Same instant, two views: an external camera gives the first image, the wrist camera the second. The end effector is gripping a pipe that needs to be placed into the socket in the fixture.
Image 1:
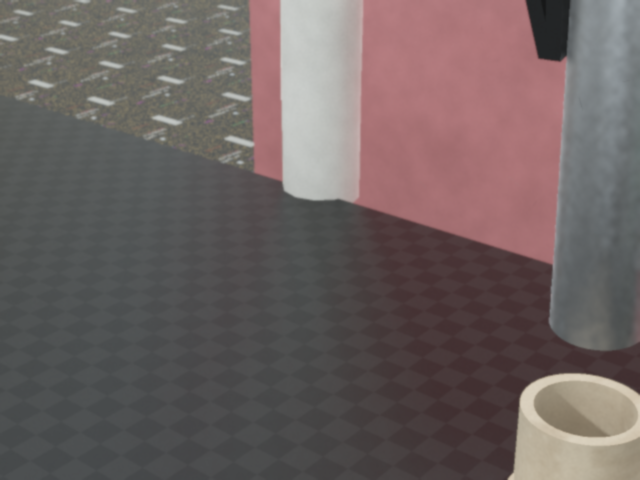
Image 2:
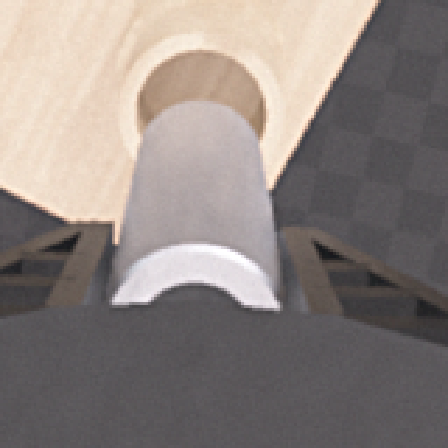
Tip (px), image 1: [597, 323]
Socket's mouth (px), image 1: [585, 407]
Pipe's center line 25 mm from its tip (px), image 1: [607, 217]
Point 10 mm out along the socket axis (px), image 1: [590, 367]
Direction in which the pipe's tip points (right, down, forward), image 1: [0.05, 0.88, 0.48]
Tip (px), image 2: [199, 163]
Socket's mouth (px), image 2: [201, 115]
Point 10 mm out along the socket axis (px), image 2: [200, 131]
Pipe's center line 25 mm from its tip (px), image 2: [198, 201]
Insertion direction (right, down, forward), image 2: [-0.05, -0.41, 0.91]
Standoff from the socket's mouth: 19.3 mm
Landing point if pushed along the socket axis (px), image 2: [201, 130]
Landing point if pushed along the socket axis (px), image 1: [588, 401]
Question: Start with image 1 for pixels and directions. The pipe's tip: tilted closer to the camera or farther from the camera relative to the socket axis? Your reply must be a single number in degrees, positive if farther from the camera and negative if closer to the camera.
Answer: 4
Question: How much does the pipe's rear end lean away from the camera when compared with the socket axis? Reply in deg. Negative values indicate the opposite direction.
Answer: -4
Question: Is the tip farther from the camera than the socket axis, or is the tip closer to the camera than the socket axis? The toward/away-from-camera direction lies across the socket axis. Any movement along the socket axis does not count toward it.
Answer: Farther
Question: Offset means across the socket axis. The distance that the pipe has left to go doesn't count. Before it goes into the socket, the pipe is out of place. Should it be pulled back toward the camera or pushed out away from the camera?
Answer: Pulled back
